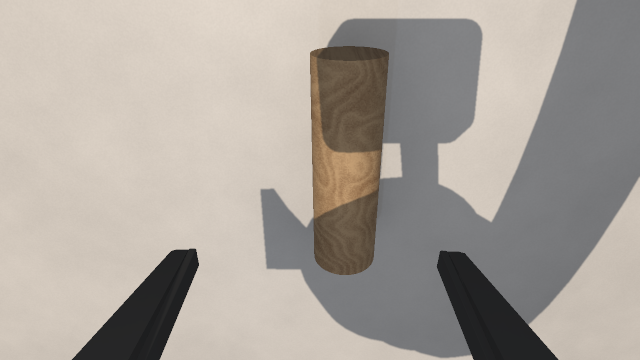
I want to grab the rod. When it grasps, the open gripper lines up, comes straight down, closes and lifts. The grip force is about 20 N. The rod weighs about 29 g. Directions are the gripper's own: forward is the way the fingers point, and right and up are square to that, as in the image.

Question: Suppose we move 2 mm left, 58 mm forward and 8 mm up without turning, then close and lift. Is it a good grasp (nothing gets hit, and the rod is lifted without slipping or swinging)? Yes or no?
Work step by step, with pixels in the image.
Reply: Open fingertips: [231, 142] and [394, 144]
Their height above the table: 9 mm
Way in: clear.
The fingers overlap it by 18 mm from their tips.
Width at the pads: 26 mm
Once gripped, the pads press on it about 5° from head-on.
Weight: about 29 g
Center of mass: [346, 167], 9 mm horizontally from the middle of where it's gripped
The pads can hold that.
Answer: Yes

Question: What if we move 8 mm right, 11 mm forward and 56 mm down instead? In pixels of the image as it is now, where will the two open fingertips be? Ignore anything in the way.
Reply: [252, 356] and [428, 357]

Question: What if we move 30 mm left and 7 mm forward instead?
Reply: [100, 238] and [326, 240]

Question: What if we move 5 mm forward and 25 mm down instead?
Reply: [214, 309] and [420, 310]

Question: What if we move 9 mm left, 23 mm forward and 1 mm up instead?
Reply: [190, 206] and [390, 207]

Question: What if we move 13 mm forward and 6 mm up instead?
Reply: [208, 211] and [428, 213]
